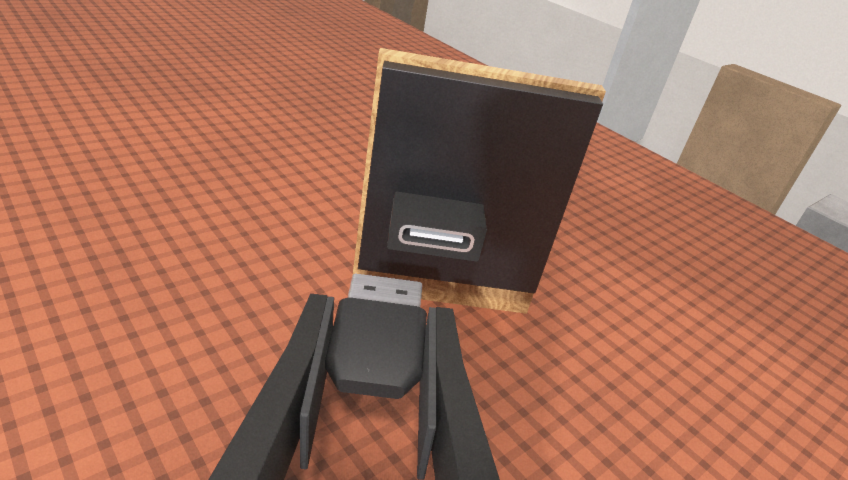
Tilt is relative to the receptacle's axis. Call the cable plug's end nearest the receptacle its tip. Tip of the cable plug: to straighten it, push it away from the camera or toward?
Away
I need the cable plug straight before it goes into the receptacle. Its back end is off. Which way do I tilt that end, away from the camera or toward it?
Toward the camera.
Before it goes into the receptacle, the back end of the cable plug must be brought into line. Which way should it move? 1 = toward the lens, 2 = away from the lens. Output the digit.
1
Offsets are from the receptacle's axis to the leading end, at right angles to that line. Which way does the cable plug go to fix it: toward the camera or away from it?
Toward the camera, 5.9 mm.
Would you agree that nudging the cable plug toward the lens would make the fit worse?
No
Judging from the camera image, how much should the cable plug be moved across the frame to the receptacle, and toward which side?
14.2 mm toward the right
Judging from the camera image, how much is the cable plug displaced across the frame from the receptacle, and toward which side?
14.2 mm toward the left
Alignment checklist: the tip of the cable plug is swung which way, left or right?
right
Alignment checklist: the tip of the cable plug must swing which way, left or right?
left
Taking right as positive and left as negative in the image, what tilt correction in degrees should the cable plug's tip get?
-2°
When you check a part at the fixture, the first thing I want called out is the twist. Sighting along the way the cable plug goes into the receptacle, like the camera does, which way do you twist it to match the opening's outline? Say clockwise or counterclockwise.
clockwise
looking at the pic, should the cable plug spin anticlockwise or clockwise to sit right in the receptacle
clockwise
